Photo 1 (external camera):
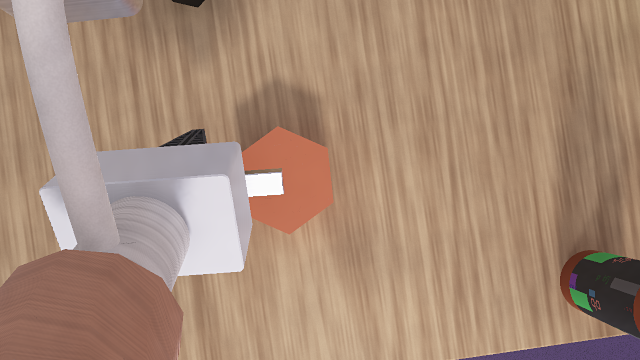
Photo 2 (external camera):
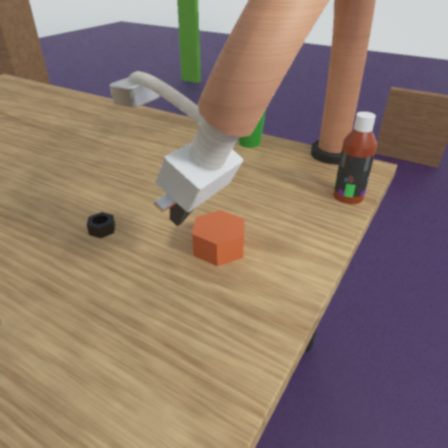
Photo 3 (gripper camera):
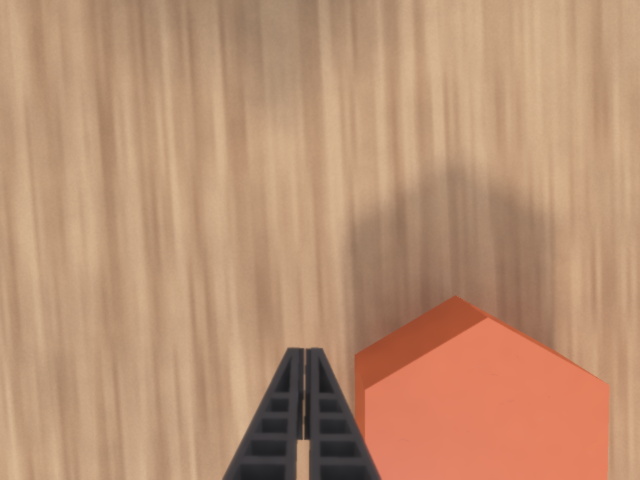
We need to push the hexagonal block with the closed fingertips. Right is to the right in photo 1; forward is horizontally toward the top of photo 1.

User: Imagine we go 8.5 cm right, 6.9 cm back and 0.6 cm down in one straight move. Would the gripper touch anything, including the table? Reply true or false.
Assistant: false
